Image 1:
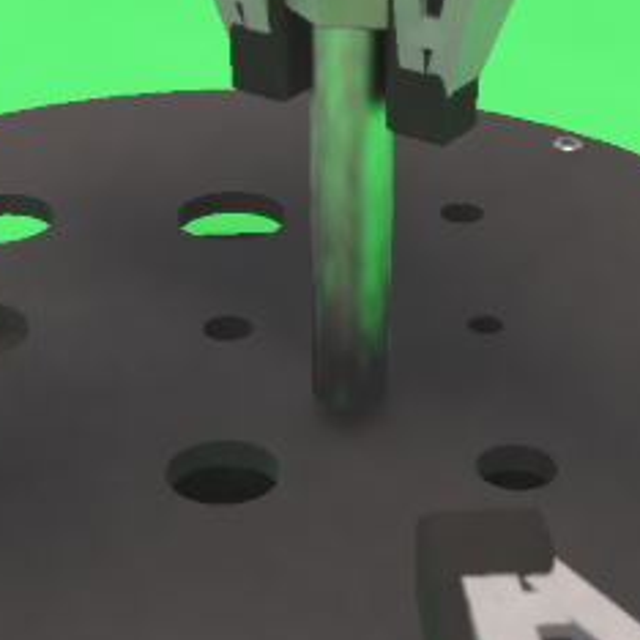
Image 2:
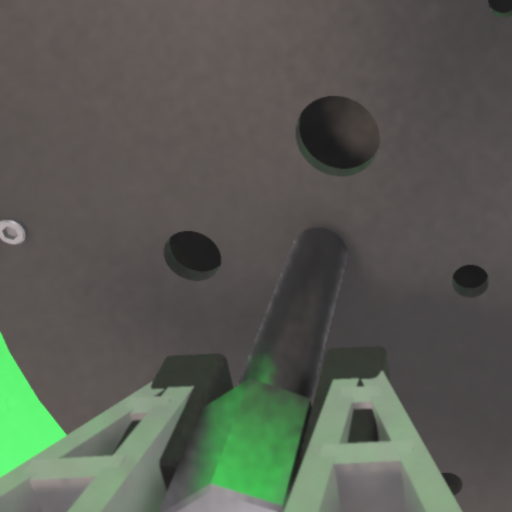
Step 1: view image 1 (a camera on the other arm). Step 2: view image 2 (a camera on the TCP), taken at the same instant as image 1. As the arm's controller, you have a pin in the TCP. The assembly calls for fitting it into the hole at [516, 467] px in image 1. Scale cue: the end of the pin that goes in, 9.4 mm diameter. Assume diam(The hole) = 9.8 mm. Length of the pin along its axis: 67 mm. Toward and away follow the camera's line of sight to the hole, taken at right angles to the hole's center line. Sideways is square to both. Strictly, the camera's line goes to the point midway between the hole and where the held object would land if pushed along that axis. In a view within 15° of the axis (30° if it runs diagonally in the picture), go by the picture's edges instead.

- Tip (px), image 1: [349, 389]
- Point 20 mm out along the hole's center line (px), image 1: [526, 319]
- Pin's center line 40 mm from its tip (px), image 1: [353, 79]
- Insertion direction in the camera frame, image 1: [-0.01, 0.83, 0.55]
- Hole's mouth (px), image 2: [192, 256]
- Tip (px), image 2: [320, 252]
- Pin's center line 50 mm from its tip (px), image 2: [260, 435]
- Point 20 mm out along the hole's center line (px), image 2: [157, 314]
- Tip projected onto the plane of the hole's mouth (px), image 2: [323, 243]
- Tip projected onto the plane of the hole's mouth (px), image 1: [349, 414]

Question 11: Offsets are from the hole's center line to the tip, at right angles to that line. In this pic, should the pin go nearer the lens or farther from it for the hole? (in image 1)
Nearer

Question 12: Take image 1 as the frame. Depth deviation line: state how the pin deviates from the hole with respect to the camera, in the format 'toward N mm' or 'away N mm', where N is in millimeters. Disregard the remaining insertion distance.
away 10.4 mm
